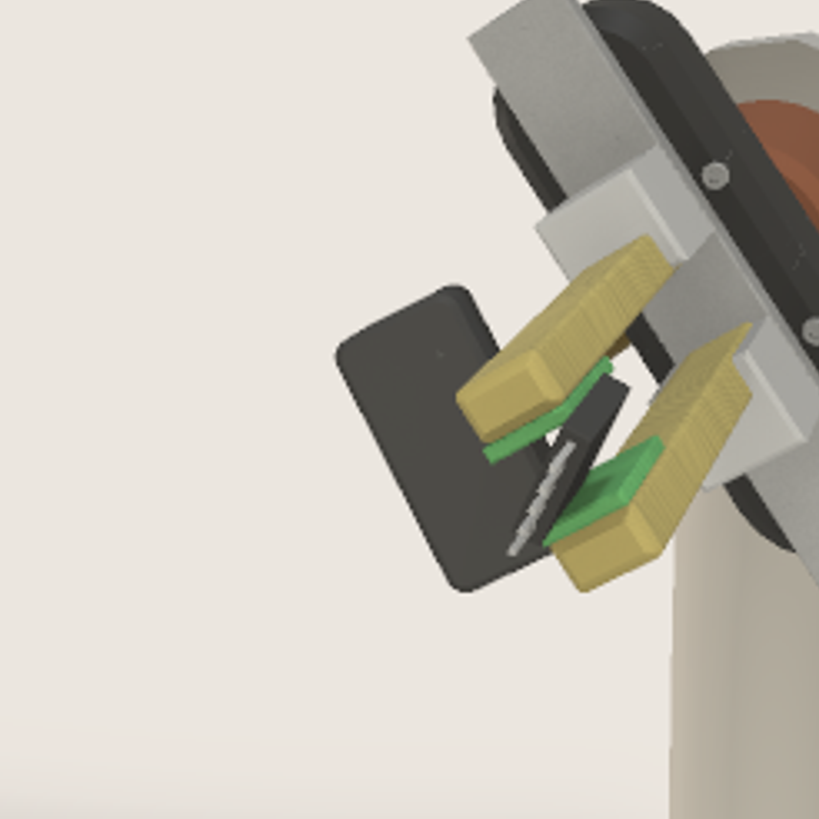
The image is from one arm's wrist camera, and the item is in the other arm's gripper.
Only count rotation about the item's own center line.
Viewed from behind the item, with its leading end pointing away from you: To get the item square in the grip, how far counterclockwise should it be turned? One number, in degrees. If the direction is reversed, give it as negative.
+31
